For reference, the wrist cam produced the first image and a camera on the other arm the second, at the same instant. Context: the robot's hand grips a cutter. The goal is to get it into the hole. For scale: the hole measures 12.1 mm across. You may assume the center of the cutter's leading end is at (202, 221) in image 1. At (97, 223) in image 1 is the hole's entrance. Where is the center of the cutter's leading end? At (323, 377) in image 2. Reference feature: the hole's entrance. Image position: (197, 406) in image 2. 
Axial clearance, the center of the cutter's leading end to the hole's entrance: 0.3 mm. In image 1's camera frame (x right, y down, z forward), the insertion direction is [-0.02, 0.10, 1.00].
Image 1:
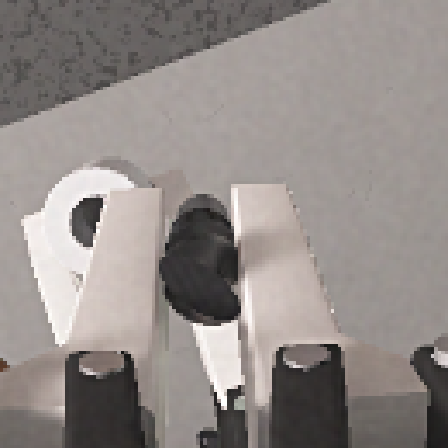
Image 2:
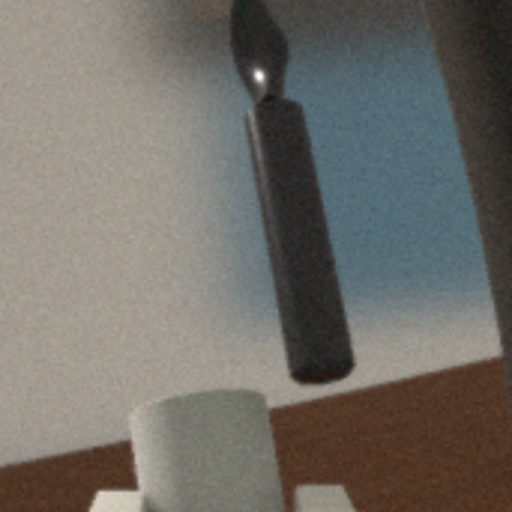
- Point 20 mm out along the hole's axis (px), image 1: (89, 233)
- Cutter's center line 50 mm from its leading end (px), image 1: (201, 240)
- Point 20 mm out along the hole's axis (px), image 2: (181, 300)
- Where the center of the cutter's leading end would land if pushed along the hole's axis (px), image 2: (324, 379)
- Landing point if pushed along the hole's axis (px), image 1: (202, 221)

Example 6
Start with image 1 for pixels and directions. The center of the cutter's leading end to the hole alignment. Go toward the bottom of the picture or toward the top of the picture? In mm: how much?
Down, 1 mm

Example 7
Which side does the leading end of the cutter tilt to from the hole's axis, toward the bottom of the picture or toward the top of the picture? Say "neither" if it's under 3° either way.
neither

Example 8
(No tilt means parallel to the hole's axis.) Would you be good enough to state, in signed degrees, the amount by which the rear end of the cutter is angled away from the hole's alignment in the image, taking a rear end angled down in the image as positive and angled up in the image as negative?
-2°

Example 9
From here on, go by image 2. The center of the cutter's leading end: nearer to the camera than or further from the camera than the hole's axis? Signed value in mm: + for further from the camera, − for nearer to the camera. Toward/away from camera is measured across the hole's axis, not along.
-5

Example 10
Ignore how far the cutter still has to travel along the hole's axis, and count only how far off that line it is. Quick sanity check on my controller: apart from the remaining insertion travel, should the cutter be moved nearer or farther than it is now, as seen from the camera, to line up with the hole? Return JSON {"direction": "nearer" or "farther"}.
{"direction": "farther"}
